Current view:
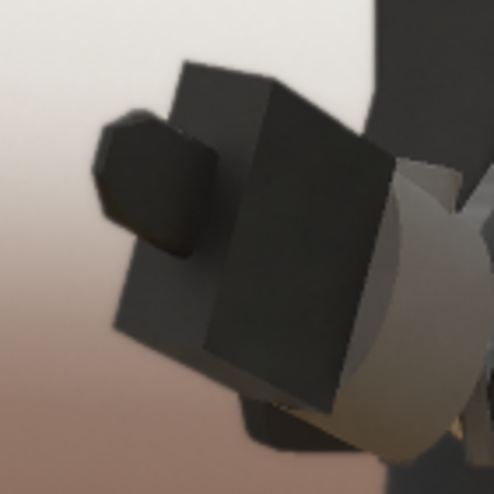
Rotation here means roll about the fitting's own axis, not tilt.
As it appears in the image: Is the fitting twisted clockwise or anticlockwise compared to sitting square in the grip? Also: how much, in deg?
Clockwise, 11°

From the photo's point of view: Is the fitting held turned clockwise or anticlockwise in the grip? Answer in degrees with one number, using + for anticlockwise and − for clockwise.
-11
